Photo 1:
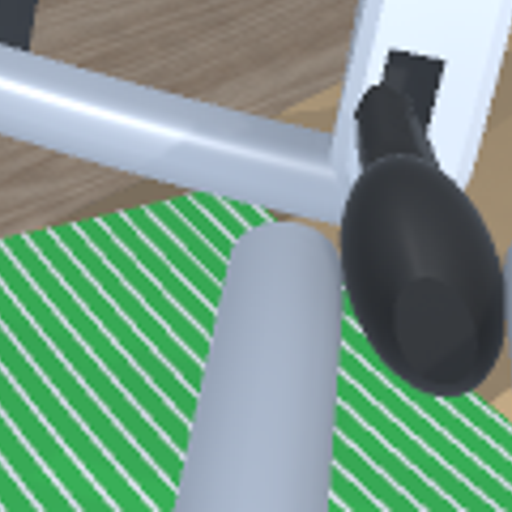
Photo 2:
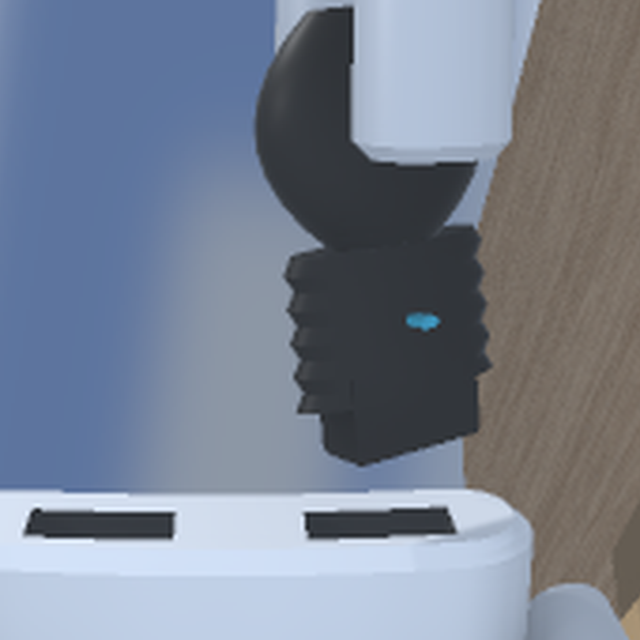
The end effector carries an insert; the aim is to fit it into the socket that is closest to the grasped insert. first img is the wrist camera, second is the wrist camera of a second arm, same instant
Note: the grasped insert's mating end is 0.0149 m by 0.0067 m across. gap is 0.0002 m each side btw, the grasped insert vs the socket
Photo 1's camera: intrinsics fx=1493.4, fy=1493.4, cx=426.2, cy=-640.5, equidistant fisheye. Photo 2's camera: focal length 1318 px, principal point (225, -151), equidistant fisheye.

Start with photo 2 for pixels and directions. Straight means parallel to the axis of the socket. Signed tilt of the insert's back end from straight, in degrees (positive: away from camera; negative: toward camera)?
+4.5°
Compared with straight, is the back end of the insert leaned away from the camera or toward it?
Away from the camera
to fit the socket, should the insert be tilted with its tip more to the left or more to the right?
left
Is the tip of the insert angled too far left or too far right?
Too far right
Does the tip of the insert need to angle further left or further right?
Further left
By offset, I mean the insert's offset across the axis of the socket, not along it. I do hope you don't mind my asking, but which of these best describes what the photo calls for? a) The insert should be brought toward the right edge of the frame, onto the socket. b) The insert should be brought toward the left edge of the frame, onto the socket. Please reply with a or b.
b
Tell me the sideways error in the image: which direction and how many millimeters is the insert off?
Right, 2.2 mm
